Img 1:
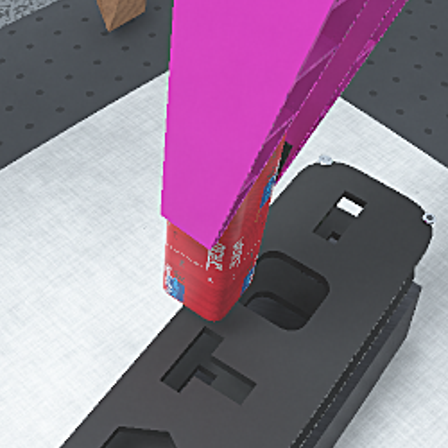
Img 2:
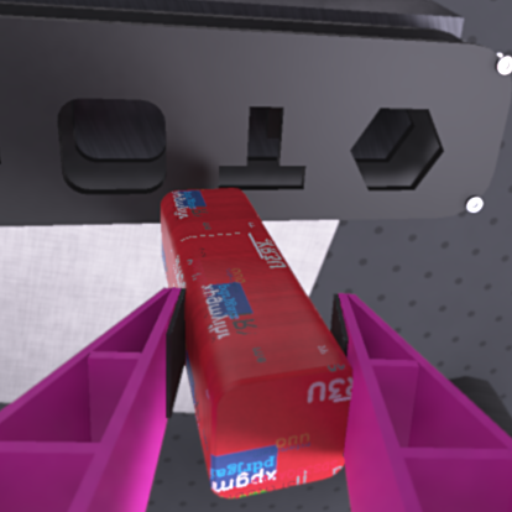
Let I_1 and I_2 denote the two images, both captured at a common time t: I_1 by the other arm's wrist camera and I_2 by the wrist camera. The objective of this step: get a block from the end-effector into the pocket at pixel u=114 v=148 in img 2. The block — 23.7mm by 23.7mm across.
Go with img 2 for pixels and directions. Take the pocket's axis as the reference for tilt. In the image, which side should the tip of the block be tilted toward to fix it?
Right

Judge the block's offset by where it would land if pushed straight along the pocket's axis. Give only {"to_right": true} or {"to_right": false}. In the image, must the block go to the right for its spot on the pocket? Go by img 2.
{"to_right": false}

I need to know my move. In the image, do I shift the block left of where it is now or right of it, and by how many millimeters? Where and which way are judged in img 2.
Left of it, 25 mm

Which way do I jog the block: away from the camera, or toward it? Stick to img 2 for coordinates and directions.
toward

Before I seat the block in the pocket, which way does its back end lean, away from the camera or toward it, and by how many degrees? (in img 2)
Toward the camera, by 3.3 degrees.

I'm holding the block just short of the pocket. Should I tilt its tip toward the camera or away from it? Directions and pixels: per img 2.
Toward the camera.

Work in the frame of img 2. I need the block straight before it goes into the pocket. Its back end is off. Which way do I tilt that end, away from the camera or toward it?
Away from the camera.
